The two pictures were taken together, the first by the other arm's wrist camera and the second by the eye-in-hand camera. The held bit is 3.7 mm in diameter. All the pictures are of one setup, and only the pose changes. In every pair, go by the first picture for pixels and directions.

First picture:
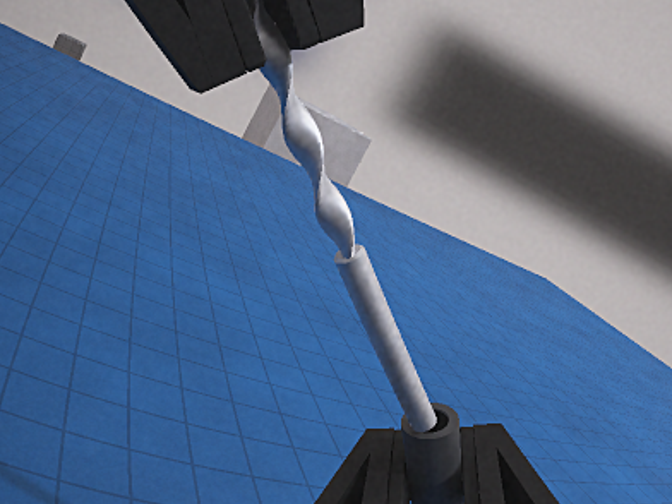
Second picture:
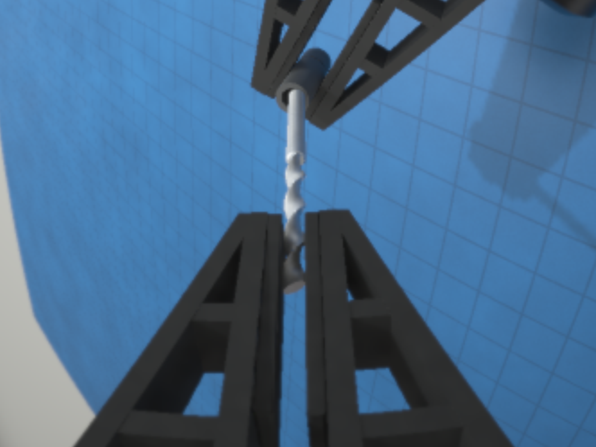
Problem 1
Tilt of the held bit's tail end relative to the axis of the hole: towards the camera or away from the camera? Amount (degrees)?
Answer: towards, 7°

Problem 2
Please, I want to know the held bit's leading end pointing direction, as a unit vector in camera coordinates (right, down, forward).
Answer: [0.26, 0.86, 0.44]

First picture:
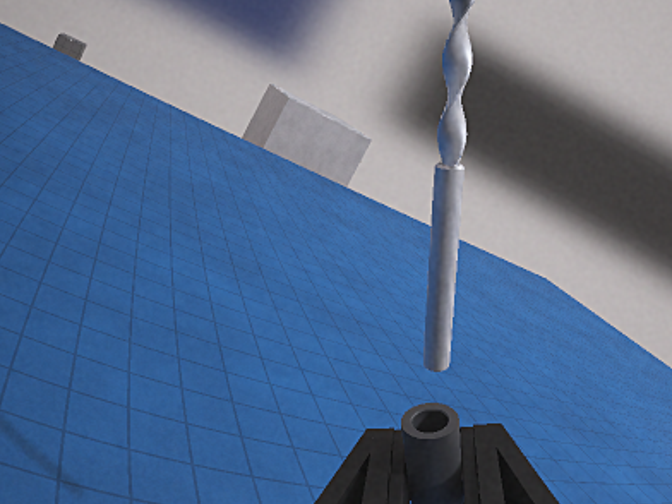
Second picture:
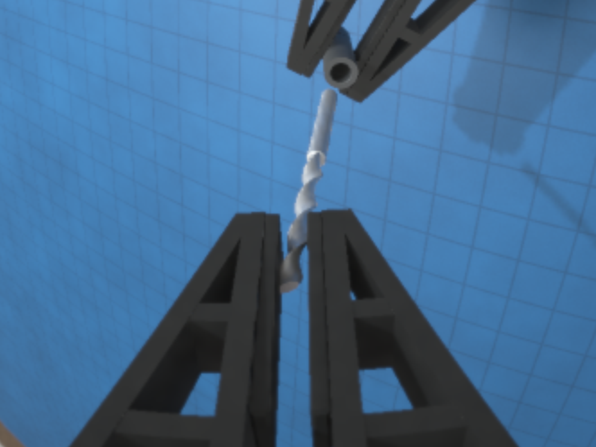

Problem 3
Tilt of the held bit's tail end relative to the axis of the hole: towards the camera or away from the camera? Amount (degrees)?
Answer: away, 4°

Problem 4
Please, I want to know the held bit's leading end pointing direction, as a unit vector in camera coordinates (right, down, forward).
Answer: [-0.07, 0.96, 0.25]

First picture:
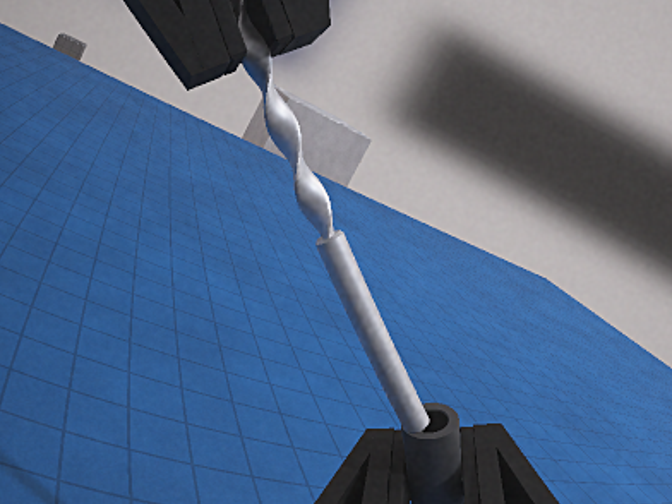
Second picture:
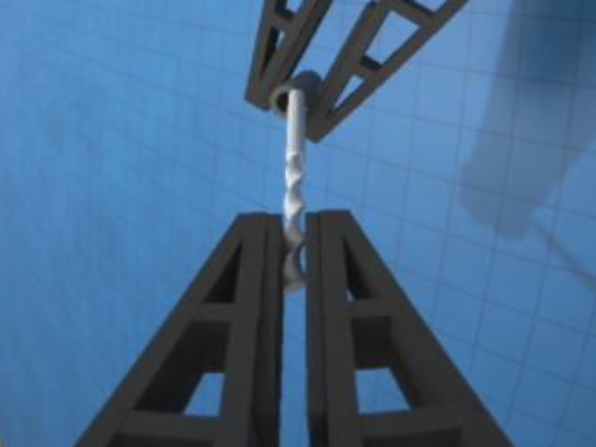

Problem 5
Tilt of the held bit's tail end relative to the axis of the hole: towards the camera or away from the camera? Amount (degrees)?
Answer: away, 7°

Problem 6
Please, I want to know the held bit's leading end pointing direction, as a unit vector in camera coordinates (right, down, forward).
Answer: [0.35, 0.91, 0.23]

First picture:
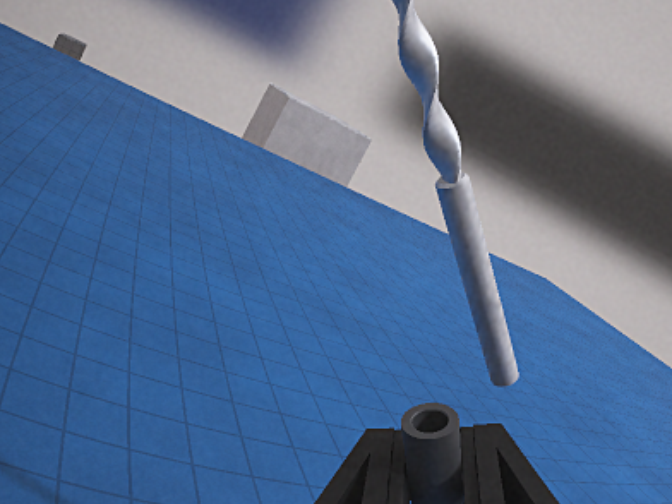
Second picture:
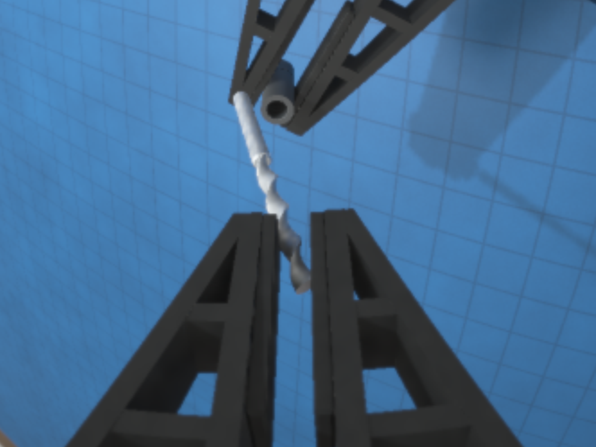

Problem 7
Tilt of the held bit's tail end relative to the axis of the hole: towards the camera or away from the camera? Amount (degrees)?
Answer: towards, 6°

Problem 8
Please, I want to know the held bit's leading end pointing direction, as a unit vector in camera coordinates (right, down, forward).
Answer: [0.23, 0.88, 0.42]
